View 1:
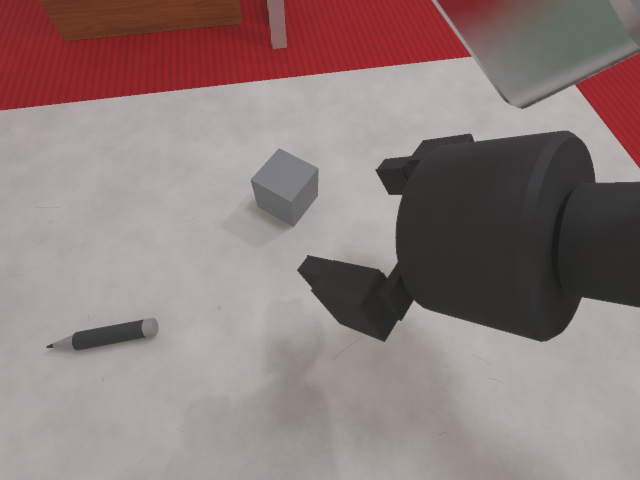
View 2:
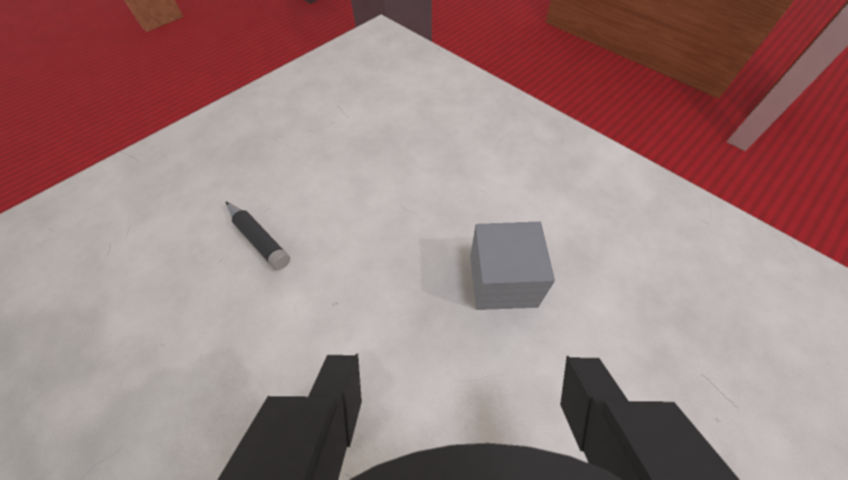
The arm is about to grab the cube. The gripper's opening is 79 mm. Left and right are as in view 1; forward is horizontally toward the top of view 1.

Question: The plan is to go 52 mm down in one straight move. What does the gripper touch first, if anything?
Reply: Nothing
